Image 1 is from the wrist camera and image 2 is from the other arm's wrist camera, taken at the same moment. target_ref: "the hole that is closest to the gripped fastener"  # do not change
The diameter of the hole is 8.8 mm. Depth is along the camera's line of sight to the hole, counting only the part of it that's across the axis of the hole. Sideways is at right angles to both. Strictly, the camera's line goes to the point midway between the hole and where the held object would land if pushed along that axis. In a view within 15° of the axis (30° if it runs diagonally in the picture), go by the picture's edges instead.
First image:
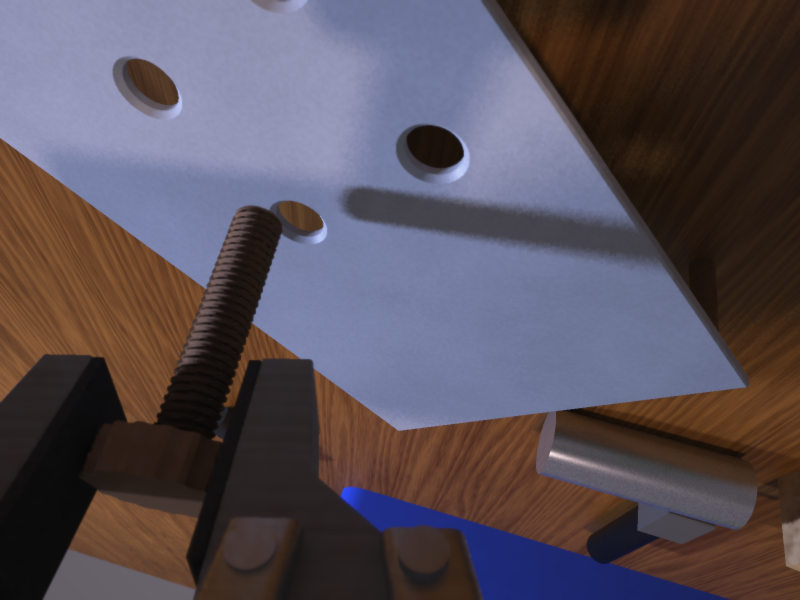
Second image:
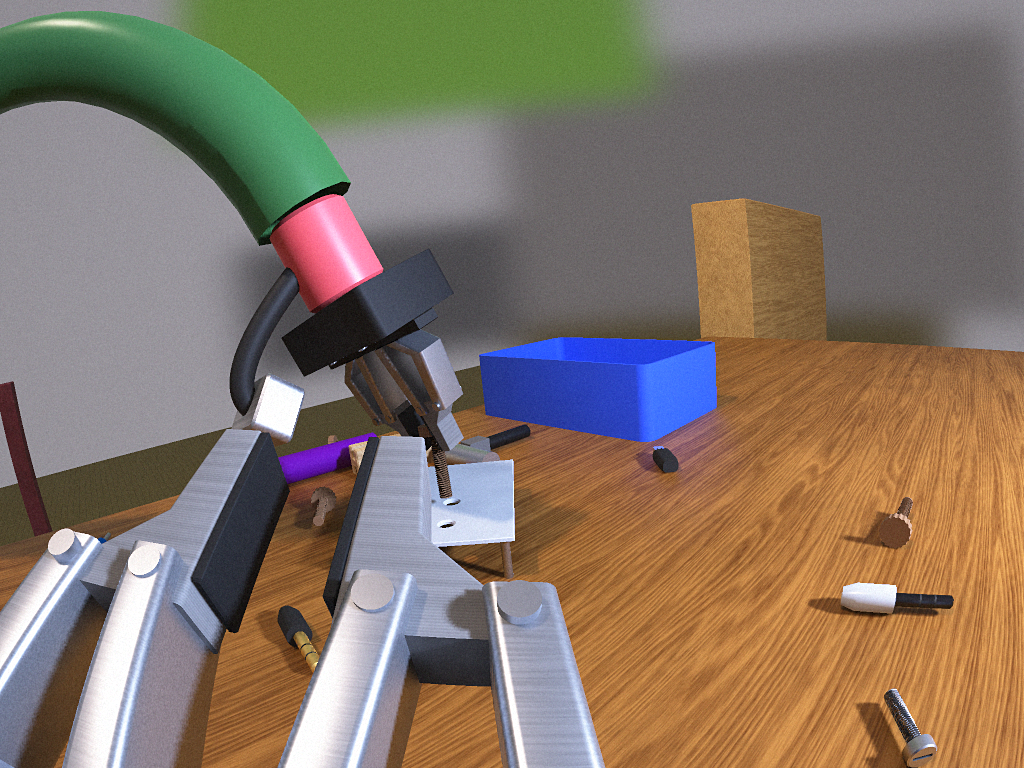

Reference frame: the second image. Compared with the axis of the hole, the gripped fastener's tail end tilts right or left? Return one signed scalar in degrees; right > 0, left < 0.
-2

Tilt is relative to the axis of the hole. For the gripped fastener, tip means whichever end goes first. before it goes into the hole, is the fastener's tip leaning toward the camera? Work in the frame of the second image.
yes

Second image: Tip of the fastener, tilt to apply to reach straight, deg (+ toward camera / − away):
-7°

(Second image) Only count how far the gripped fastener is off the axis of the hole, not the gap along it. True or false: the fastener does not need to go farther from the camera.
False

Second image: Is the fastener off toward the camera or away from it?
toward
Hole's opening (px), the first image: [297, 223]
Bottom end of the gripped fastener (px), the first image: [259, 220]
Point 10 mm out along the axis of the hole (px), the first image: [276, 266]
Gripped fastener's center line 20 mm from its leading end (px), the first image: [221, 327]
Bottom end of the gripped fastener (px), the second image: [446, 496]
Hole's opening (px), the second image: [451, 501]
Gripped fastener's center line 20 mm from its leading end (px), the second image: [440, 464]
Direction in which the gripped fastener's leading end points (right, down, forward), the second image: [0.15, 0.99, 0.08]
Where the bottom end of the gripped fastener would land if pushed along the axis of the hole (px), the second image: [447, 506]
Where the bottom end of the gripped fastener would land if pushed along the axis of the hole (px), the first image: [274, 193]
